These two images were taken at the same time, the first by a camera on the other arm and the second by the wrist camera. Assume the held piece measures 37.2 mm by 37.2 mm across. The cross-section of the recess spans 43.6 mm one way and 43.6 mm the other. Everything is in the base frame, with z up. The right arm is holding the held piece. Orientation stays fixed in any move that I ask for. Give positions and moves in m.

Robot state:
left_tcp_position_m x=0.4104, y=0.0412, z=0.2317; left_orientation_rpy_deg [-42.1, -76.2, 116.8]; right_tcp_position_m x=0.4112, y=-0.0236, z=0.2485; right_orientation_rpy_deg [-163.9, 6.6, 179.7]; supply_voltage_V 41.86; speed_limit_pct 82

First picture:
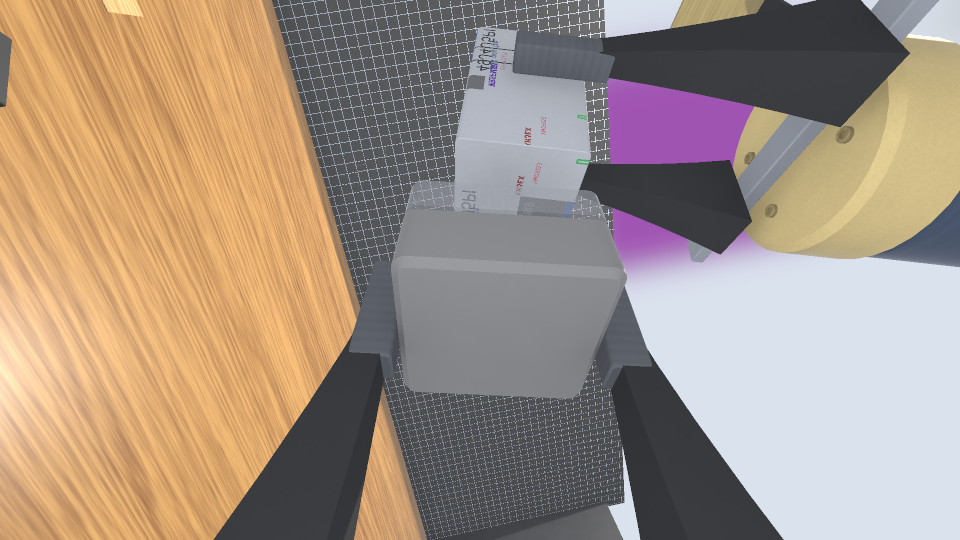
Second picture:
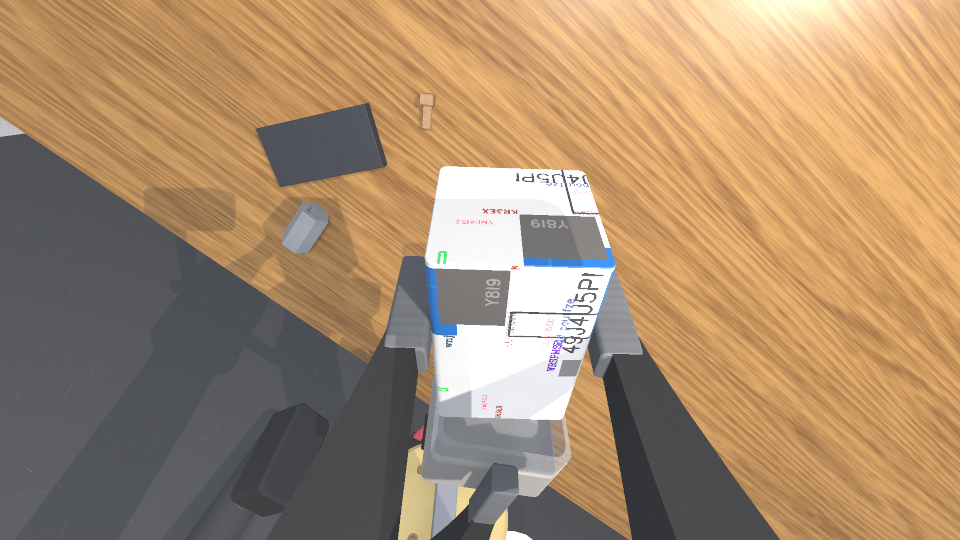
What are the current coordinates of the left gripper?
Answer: x=0.4104, y=0.0412, z=0.2317
